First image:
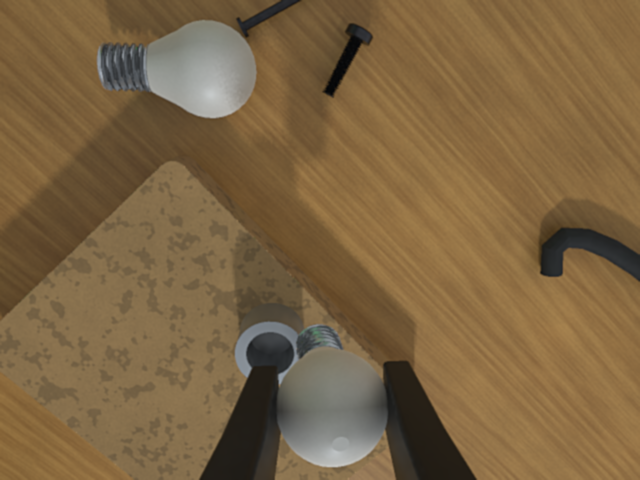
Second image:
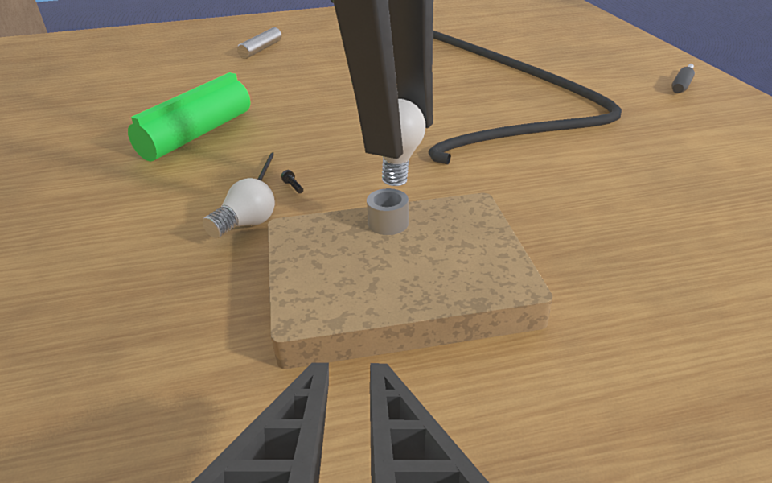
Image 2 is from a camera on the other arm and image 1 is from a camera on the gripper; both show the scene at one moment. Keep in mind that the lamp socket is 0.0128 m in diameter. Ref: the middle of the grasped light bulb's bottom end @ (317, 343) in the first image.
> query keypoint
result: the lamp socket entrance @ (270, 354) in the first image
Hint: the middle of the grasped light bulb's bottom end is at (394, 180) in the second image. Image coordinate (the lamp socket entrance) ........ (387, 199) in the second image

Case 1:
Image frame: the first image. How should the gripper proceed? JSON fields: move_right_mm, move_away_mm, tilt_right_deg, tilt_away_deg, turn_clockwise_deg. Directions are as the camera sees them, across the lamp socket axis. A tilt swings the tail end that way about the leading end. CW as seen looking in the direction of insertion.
{"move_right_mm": -12.5, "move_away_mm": 4.1, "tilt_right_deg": -4, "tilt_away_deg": -3, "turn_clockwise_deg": 0}
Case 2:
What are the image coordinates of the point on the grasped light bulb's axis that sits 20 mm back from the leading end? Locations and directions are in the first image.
(328, 388)
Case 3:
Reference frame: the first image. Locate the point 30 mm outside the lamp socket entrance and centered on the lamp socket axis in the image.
(264, 422)
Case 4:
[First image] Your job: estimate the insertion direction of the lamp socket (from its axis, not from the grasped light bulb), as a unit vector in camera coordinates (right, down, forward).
[-0.05, -0.26, 0.96]
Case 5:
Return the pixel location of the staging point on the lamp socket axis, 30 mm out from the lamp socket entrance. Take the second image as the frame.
(385, 137)
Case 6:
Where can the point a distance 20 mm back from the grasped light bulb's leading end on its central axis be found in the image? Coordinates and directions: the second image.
(397, 140)
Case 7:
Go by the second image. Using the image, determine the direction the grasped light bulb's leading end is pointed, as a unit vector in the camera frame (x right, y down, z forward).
[-0.05, 0.82, 0.57]
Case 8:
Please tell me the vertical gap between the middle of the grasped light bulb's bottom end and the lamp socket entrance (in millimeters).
2.2
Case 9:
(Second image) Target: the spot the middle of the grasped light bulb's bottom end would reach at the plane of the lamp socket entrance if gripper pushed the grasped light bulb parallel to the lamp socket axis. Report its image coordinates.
(394, 184)
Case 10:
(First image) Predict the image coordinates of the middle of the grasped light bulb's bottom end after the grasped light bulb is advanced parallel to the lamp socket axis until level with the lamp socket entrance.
(317, 339)
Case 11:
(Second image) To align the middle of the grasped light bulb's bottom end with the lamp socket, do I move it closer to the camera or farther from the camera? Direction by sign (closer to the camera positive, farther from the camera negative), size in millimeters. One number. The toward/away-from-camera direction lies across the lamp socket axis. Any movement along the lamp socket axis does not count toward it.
12.7
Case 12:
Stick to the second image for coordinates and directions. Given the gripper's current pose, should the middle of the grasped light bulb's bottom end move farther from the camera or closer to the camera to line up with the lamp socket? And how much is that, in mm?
12.7 mm closer
